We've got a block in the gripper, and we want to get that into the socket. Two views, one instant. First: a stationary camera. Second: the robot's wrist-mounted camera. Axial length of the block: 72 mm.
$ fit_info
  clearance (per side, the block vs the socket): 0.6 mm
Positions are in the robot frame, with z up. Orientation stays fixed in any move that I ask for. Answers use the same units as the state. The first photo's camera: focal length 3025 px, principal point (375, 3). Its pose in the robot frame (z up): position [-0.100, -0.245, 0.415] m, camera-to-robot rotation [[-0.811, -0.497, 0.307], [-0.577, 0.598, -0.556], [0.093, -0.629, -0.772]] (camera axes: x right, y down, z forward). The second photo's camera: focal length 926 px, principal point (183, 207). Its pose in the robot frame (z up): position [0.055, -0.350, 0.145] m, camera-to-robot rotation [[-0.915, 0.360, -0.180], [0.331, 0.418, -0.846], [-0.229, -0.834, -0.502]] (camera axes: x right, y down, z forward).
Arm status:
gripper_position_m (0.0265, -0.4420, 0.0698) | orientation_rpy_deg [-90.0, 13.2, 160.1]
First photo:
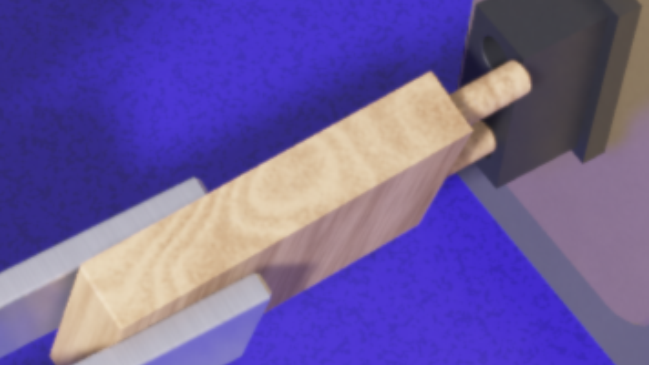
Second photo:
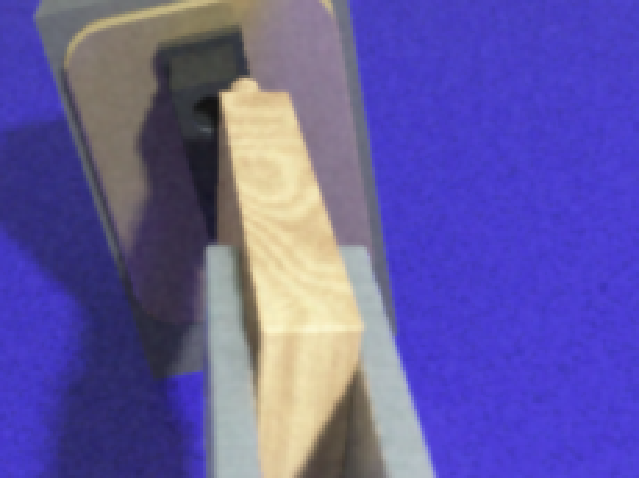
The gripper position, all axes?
(0.0265, -0.4420, 0.0698)

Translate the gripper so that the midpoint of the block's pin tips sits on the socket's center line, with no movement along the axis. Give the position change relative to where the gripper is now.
(0.0040, -0.0014, -0.0034)
